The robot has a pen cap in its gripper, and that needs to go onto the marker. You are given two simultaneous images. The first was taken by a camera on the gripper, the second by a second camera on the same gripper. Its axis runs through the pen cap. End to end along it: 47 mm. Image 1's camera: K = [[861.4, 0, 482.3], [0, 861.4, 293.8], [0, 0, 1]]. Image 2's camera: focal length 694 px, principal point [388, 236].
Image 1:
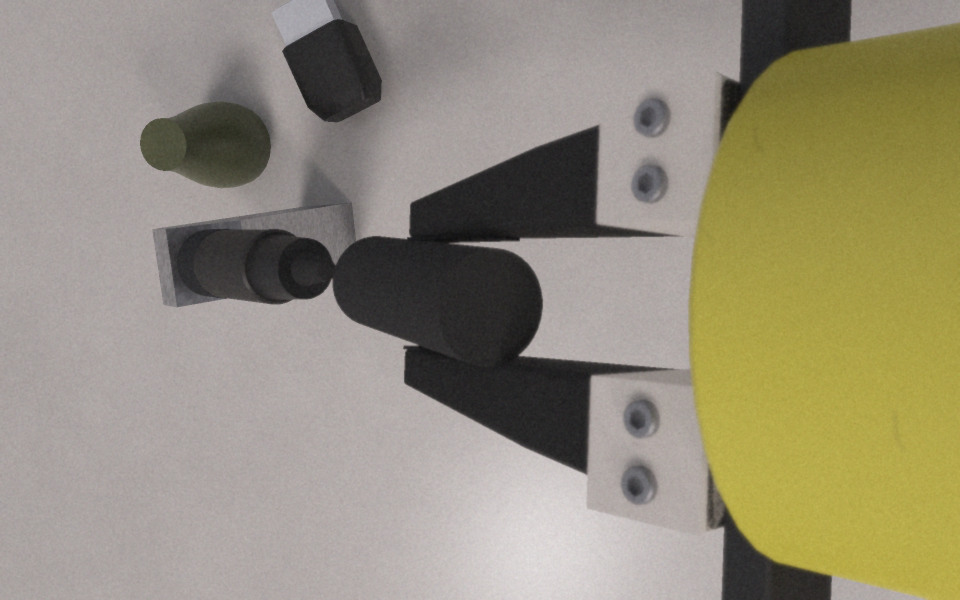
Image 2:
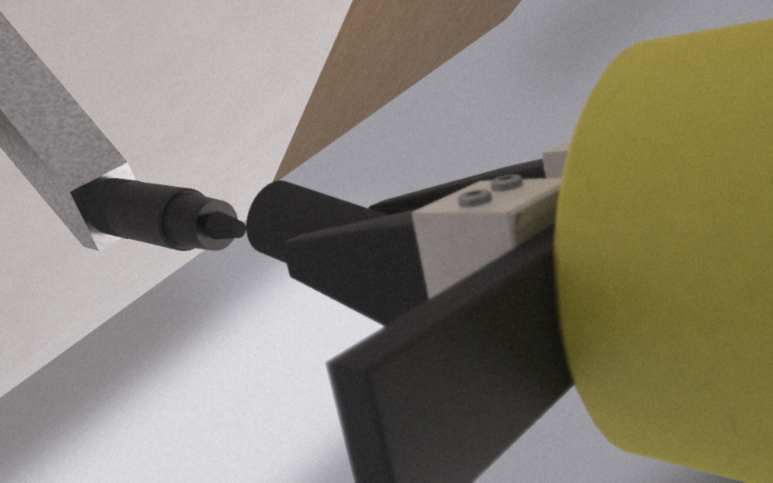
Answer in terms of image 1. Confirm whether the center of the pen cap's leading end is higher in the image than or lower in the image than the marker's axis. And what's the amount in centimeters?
0.16 cm lower

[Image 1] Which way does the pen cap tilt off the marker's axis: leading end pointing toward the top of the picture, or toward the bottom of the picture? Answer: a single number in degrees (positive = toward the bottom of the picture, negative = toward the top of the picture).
-3

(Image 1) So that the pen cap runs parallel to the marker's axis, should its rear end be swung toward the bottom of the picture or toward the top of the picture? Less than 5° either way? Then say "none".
none

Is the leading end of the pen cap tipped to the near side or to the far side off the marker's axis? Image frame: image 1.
far side

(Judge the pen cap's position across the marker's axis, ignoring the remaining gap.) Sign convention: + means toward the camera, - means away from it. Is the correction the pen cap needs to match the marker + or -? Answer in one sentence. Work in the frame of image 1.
The correction is +.

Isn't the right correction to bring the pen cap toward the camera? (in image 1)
Yes
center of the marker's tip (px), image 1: [326, 270]
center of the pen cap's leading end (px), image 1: [375, 281]
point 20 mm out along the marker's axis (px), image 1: [380, 273]
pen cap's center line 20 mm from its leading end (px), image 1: [417, 290]
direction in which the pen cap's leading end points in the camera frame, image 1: [-0.48, -0.10, 0.87]
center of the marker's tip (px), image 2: [239, 229]
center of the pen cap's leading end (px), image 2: [273, 216]
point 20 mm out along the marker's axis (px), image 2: [293, 239]
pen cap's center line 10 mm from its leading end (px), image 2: [304, 228]
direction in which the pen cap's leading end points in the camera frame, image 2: [-0.80, -0.28, 0.53]
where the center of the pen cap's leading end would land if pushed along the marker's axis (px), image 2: [241, 211]
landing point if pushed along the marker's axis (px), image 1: [343, 278]
